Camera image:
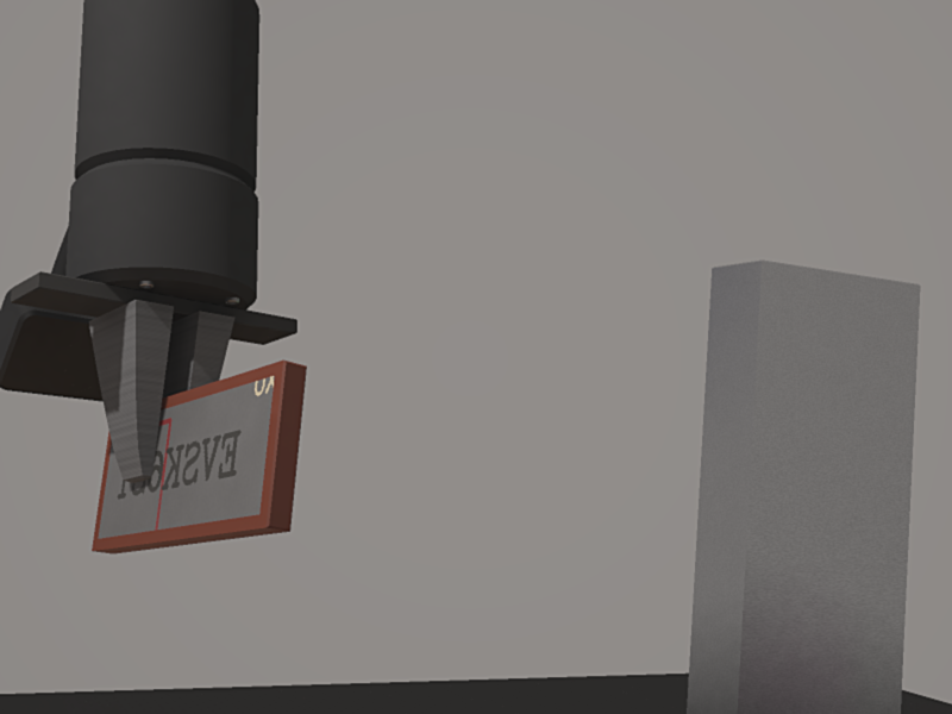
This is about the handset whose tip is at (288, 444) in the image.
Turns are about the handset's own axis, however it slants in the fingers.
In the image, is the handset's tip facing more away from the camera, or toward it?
Toward
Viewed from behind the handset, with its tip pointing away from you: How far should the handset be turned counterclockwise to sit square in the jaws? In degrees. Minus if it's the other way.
-5
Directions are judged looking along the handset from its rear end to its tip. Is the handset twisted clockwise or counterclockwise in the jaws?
Counterclockwise
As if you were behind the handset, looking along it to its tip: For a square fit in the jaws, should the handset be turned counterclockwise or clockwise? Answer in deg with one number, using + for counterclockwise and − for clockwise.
-5
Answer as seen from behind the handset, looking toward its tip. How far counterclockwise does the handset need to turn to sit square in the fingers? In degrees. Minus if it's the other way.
-5
